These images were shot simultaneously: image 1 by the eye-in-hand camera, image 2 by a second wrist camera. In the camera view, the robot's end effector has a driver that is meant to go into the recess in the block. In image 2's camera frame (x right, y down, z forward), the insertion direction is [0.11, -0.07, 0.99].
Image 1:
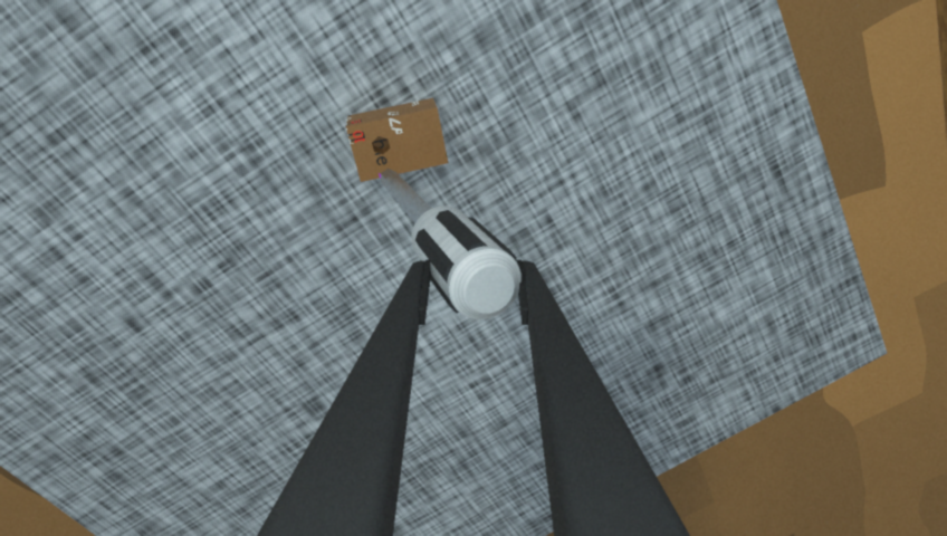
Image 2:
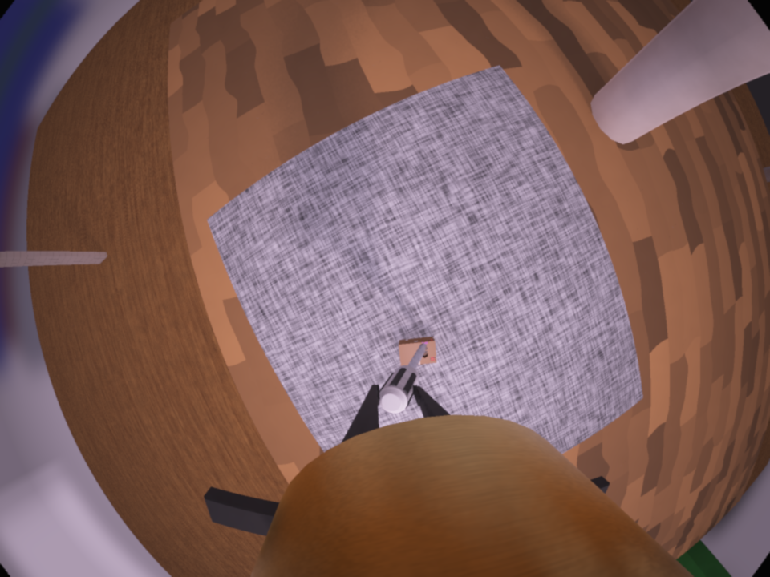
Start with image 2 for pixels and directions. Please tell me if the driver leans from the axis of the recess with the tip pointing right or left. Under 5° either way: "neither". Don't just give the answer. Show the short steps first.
Tip at (423, 346)
50 mm back along its center line: (412, 365)
If it were straight, that would be at (425, 363)
The difference has a component of 12.9 px left
At about 1.31 px/mm, that's 12.9 / 1.31 = 9.8 mm
Its back end leans asin(9.8 / 50) = 11° that way, so its tip points right
Answer: right
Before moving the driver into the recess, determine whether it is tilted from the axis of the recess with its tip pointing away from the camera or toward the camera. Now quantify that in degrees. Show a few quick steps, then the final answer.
Tip at (423, 346)
50 mm back along its center line: (412, 365)
If it were straight, that would be at (425, 363)
The difference has a component of 1.4 px away from the camera
At about 1.23 px/mm, that's 1.4 / 1.23 = 1.1 mm
Its back end leans asin(1.1 / 50) = 1° that way, so its tip points toward the camera
Answer: toward, 1°
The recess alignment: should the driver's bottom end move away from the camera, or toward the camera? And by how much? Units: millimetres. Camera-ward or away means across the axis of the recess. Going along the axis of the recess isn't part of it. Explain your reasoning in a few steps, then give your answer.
Image 2: tip at (423, 346), recess at (424, 354)
Image 1: tip at (388, 176), recess at (381, 145)
Let g be the gap along the axis, d the offset away from image 2's camera, and s the offset to the right in image 2
s ≈ -0.1 mm
In image 2 it looks -7.9 mm out along the axis: 0.29 g + 0.96 d = -7.9
In image 1 it looks 11.8 mm out along the axis: 0.25 g - 0.95 d + 0.2 s = 11.8
Solving: g = 7.5 mm, d = -10.5 mm
Answer: away, 10.5 mm
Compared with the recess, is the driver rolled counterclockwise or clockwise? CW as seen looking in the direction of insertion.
clockwise
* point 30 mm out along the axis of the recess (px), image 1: (382, 168)
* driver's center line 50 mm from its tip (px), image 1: (421, 214)
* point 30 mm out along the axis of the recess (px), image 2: (425, 364)
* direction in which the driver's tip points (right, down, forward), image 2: [0.30, -0.12, 0.95]
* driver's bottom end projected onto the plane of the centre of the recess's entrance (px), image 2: (423, 344)
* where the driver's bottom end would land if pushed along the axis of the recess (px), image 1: (388, 171)
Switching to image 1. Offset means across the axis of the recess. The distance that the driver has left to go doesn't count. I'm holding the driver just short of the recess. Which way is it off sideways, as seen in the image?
Right.
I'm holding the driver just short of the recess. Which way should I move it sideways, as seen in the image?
Left.
